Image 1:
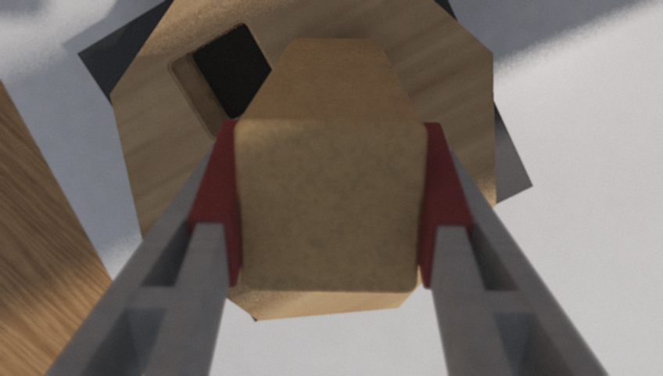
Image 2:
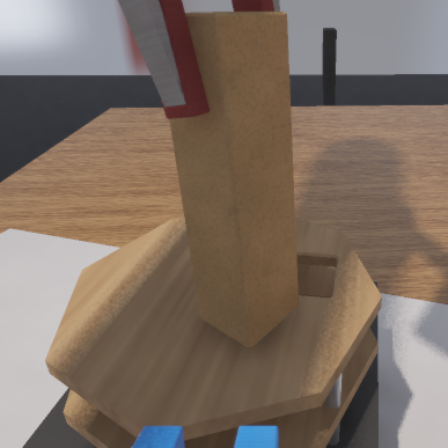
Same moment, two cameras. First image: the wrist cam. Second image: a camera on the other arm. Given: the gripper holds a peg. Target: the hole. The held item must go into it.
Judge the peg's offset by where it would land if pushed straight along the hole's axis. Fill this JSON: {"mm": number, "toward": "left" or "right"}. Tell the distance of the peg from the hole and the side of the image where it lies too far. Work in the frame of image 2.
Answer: {"mm": 22, "toward": "left"}
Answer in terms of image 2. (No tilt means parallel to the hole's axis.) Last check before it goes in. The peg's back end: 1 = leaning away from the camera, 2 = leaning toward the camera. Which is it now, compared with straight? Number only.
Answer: 1
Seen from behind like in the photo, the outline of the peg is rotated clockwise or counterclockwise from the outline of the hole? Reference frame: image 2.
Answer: clockwise
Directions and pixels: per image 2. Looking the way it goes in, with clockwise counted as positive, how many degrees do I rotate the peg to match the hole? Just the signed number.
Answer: -29.2
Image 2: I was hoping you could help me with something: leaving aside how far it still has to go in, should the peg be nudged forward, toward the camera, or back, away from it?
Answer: back
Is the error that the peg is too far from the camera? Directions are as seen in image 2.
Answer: No
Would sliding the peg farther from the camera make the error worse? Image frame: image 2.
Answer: No
